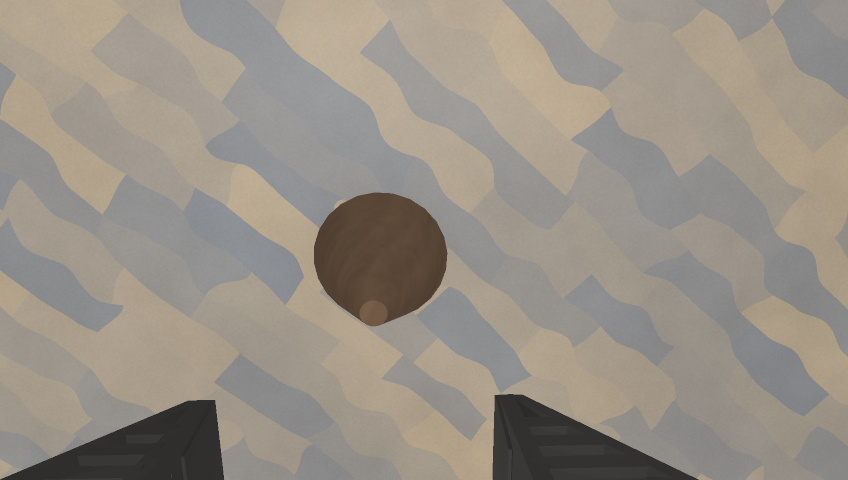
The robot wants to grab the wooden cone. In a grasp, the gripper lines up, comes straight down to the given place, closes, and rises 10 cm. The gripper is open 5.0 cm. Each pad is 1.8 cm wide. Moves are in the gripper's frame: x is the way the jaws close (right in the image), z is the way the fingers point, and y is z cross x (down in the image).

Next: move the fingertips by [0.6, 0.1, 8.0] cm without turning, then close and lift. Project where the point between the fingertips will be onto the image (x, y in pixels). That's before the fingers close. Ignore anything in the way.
[396, 289]

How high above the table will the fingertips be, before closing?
3.2 cm

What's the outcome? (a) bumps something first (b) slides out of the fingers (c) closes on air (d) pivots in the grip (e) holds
e
